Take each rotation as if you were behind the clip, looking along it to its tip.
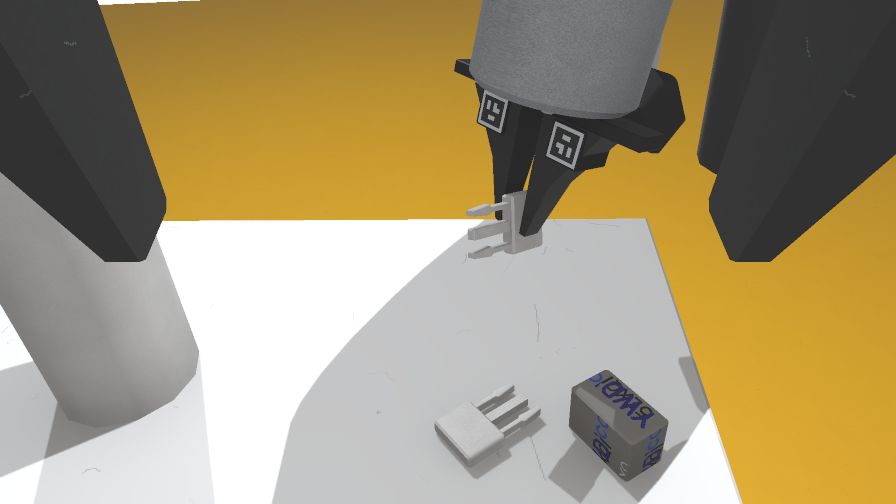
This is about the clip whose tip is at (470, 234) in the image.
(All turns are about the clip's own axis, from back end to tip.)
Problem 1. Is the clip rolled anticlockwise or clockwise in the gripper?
Clockwise
